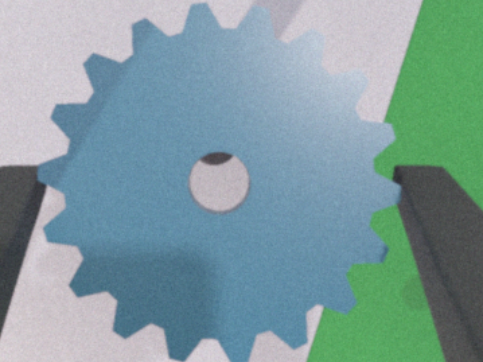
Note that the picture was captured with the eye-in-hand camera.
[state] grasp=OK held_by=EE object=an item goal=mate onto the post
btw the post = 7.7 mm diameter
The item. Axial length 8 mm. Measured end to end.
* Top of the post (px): [215, 144]
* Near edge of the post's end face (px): [210, 127]
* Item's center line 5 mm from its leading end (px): [219, 182]
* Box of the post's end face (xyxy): [196, 127, 233, 162]
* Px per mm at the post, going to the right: 6.1
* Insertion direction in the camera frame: [-0.08, -0.30, 0.95]
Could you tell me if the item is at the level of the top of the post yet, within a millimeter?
No
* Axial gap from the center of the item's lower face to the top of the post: 17.0 mm
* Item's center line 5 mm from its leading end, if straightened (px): [222, 194]
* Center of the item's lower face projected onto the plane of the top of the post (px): [210, 145]
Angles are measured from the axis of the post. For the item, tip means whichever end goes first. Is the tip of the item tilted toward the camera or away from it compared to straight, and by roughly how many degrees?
Away from the camera, 19°
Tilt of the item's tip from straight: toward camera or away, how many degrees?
Away, 19°
